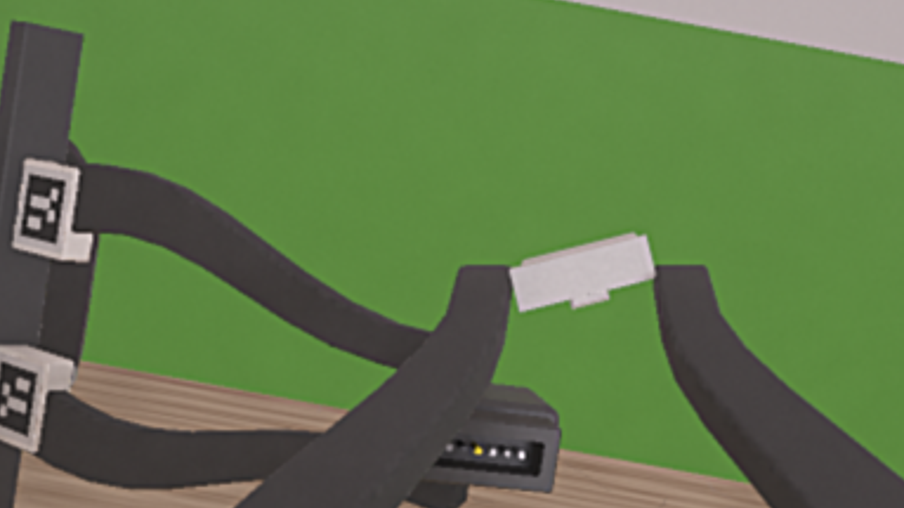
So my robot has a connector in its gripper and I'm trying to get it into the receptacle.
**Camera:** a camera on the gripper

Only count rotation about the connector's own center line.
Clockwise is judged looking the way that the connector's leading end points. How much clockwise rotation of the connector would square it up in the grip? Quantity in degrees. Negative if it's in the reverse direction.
14

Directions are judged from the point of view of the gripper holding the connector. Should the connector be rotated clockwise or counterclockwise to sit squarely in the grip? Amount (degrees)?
Clockwise, 14°

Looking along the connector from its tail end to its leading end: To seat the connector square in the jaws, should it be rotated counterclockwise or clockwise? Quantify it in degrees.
Clockwise, 14°

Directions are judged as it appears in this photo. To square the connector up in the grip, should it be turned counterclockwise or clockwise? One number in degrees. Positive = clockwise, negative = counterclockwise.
14
